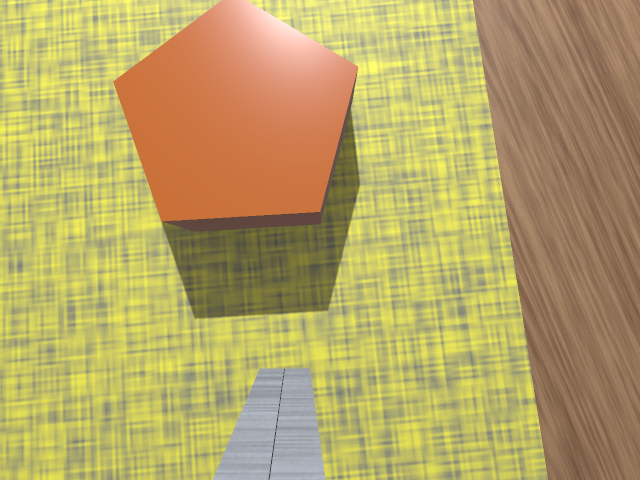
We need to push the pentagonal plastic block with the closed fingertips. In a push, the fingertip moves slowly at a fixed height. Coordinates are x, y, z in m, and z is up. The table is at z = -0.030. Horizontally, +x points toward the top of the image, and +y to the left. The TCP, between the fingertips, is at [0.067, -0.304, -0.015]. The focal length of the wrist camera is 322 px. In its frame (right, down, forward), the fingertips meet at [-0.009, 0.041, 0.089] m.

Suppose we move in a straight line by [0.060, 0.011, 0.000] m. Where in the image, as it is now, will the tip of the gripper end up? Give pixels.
[249, 175]

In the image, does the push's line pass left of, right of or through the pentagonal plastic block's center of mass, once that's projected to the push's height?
Through it

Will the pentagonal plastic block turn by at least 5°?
No
